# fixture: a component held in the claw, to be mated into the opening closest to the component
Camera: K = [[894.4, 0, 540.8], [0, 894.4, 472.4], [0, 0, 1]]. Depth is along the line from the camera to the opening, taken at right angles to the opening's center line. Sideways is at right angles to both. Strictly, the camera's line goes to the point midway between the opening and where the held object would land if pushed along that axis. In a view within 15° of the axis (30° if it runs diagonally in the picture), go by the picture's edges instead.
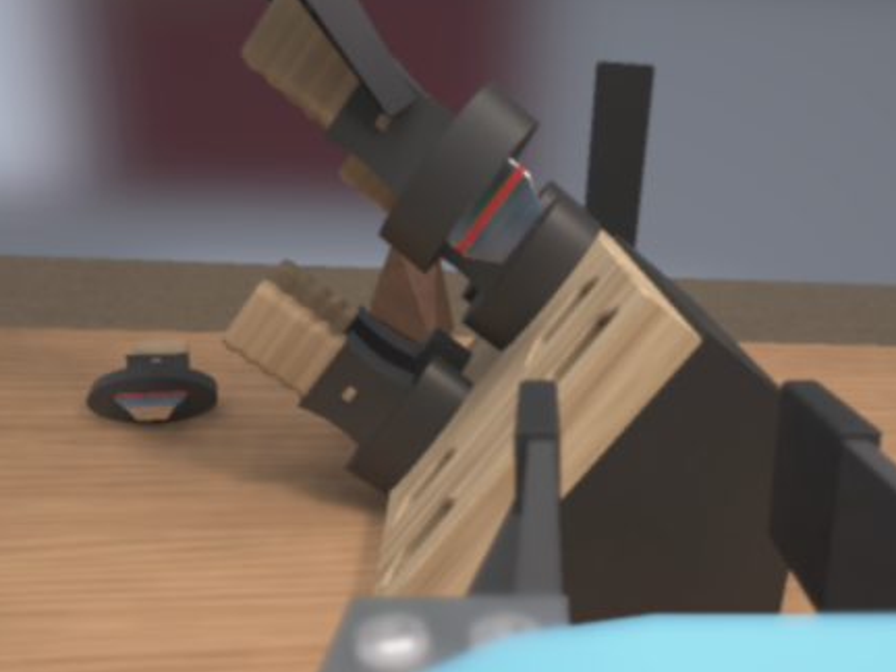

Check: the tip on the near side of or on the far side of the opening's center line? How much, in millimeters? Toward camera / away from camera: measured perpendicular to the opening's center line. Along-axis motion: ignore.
Can't tell exactly from this view: somewhere between 3 mm to the near side and 9 mm to the far side. A closer look or another angle would help.

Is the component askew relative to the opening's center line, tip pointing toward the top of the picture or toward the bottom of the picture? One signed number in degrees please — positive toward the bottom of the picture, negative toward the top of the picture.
1

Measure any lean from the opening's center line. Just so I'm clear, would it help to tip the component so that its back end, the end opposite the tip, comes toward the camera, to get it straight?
Yes

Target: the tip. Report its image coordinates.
(523, 237)

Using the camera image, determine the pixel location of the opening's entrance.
(560, 318)

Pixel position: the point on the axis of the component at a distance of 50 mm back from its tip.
(397, 129)

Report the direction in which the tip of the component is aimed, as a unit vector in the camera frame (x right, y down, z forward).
[0.77, 0.63, 0.09]

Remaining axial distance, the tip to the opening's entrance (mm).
25 mm
